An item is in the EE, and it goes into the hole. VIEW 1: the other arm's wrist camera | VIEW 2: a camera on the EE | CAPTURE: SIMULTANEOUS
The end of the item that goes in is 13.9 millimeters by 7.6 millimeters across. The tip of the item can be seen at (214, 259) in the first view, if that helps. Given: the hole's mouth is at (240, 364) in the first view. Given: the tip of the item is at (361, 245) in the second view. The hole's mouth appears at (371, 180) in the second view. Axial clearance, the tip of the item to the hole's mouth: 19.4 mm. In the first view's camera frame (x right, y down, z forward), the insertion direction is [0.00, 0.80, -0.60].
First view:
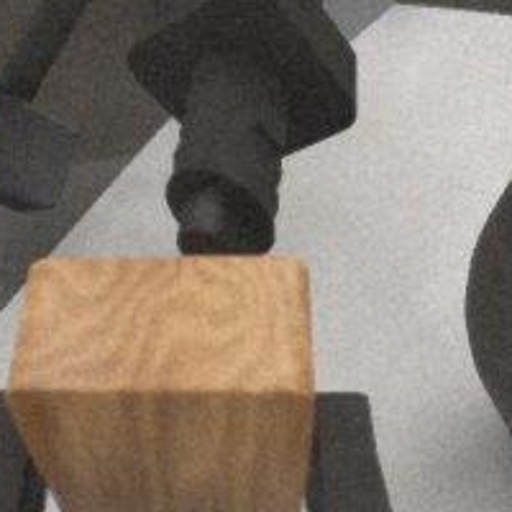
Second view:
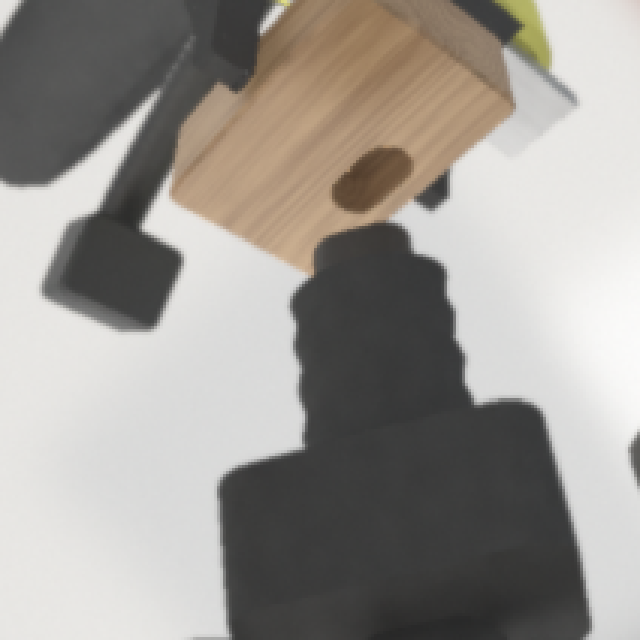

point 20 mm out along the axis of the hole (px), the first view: (242, 249)
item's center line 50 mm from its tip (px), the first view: (247, 60)
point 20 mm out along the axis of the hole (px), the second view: (376, 267)
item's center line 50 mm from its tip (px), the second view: (412, 568)
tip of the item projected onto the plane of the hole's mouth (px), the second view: (357, 161)
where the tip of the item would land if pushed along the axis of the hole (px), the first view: (209, 370)
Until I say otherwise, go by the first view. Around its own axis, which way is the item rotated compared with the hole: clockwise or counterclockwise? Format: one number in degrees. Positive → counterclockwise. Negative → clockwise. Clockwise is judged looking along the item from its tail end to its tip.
-35
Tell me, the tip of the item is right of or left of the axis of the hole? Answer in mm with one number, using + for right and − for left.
-4.1
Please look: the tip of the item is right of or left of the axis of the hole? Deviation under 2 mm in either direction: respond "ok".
left
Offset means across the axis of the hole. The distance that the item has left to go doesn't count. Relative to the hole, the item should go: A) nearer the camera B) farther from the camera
A
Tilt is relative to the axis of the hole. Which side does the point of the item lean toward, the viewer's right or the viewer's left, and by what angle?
The viewer's left, 5°
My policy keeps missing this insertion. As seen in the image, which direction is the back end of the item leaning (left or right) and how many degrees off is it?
Right, 5 degrees
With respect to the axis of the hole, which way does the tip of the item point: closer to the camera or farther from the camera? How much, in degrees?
0°
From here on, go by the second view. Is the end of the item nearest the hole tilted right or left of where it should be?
left
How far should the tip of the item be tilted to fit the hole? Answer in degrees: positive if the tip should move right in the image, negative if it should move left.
+4°
